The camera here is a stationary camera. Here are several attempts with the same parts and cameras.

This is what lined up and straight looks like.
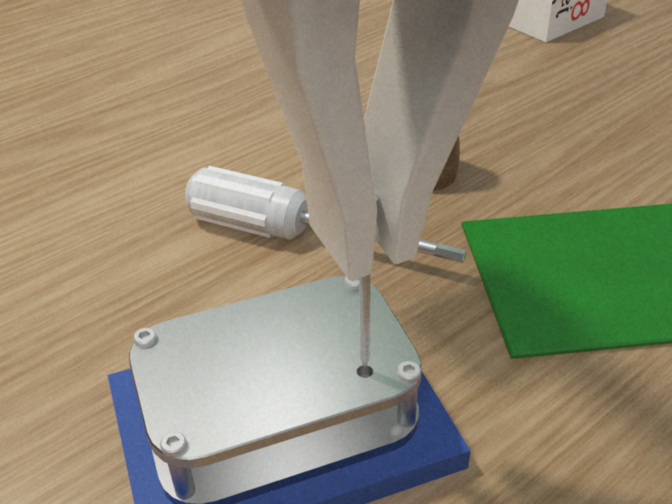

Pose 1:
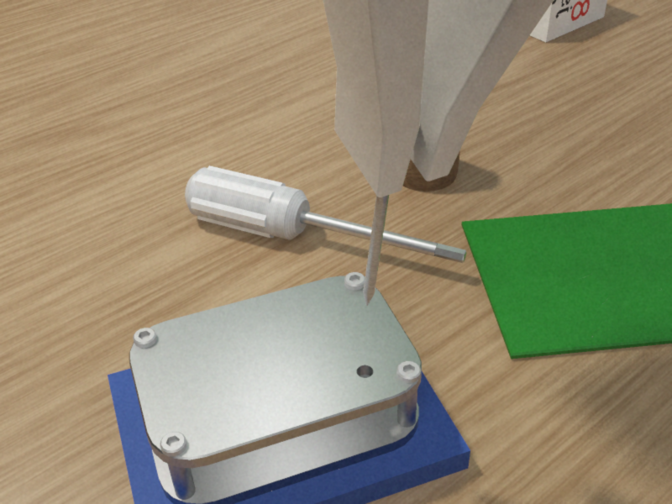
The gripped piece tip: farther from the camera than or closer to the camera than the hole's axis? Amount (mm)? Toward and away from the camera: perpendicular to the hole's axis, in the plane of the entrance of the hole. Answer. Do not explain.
1 mm closer
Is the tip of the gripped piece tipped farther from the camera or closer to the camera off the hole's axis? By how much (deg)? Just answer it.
1.8° closer
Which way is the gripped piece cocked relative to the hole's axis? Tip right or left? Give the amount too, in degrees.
6.1° left
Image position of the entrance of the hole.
(364, 371)

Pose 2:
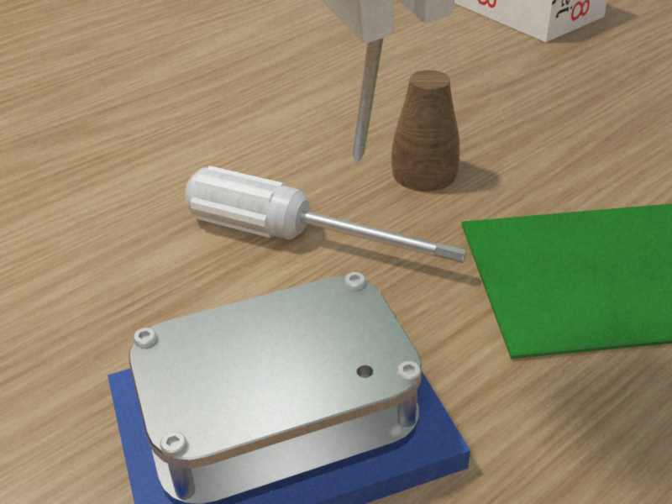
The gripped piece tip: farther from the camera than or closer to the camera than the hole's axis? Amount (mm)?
3 mm farther
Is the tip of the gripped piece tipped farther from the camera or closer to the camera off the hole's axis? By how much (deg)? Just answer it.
16.2° farther
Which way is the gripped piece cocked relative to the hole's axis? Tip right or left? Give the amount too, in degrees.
6.2° left
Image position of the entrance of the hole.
(364, 371)

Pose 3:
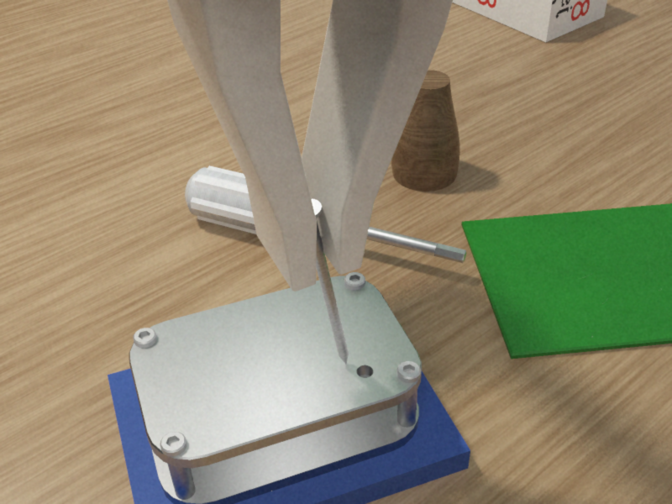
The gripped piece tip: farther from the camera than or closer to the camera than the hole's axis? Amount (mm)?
3 mm farther
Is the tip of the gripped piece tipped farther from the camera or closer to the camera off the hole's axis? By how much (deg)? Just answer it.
4.3° farther
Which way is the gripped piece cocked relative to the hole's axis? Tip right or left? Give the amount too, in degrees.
7.8° right
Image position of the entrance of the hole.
(364, 371)

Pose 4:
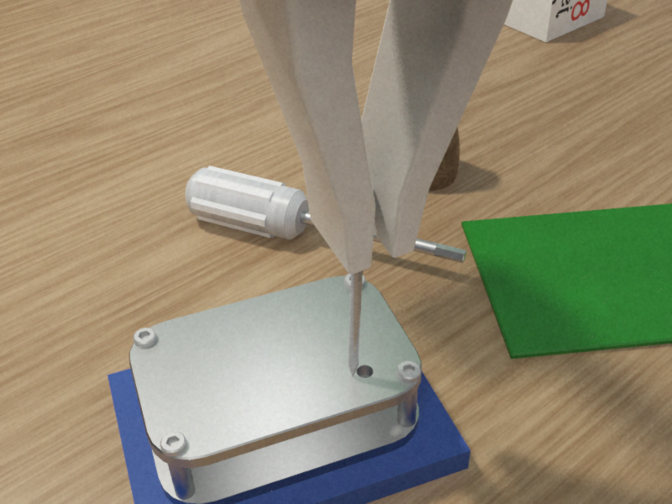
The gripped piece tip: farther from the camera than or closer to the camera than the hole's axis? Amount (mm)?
2 mm closer
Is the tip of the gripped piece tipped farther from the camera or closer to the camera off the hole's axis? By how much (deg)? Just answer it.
7.4° closer
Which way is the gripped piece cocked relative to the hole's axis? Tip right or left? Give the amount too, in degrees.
2.4° left
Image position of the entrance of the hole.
(364, 371)

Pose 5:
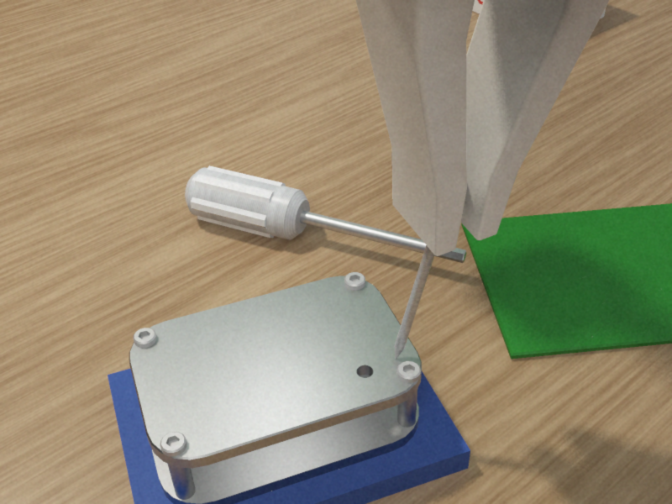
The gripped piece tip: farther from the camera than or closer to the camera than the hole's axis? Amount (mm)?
5 mm farther
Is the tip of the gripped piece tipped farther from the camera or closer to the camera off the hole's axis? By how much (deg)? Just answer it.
9.1° closer
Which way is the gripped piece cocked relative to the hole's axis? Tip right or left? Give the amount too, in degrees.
12.9° left
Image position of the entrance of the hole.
(364, 371)

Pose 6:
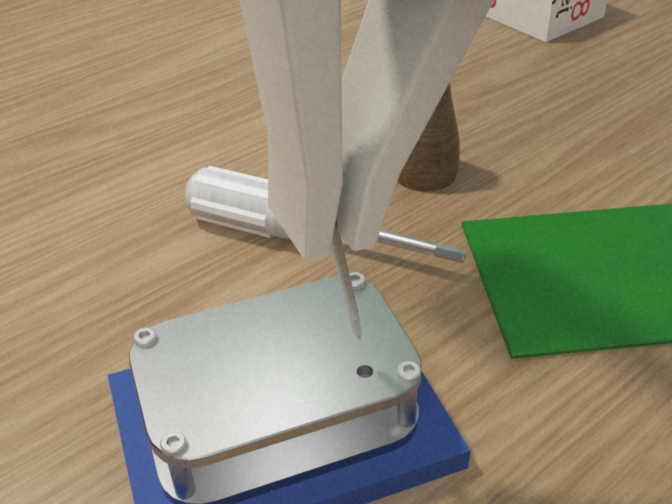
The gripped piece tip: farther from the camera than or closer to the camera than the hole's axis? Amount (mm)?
2 mm farther
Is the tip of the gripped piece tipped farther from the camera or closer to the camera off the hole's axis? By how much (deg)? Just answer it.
7.6° farther
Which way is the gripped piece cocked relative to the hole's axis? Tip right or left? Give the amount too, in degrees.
8.1° right
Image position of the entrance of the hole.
(364, 371)

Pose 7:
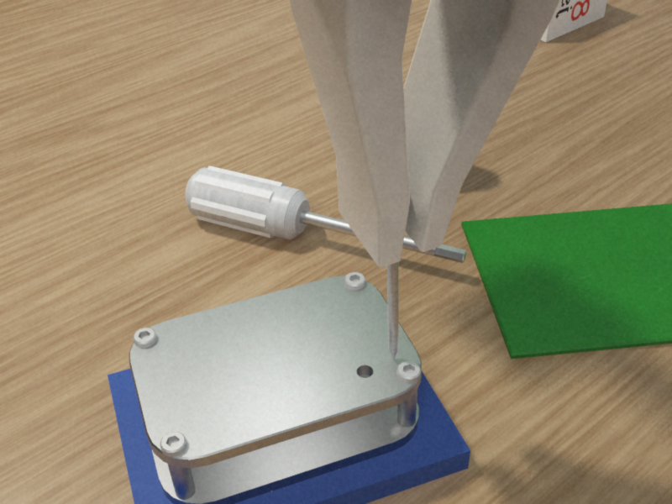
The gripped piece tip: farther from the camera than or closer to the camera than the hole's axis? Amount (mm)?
4 mm farther
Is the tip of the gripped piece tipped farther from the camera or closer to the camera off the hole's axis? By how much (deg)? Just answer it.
3.0° closer
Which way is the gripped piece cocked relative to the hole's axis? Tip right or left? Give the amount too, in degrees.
1.6° right
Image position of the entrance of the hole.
(364, 371)
